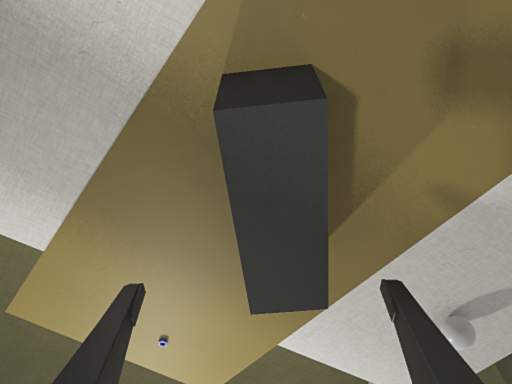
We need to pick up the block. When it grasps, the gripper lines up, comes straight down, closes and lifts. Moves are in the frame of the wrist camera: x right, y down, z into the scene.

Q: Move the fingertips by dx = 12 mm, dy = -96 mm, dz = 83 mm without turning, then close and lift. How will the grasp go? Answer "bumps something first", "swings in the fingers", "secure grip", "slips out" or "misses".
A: slips out

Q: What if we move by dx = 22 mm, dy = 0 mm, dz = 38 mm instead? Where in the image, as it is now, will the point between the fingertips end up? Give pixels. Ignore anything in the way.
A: (309, 264)

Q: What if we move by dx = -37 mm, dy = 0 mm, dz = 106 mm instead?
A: (201, 243)
